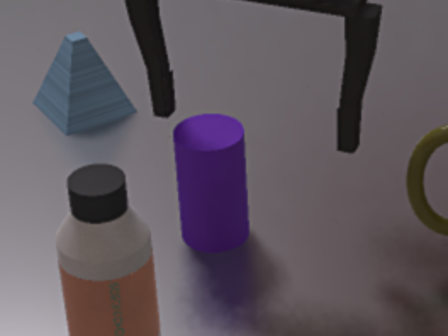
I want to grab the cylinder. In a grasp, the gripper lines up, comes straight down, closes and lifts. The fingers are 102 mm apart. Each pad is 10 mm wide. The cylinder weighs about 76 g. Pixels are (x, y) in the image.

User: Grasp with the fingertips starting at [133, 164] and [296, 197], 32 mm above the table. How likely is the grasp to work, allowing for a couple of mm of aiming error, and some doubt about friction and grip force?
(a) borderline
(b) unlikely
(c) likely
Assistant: c
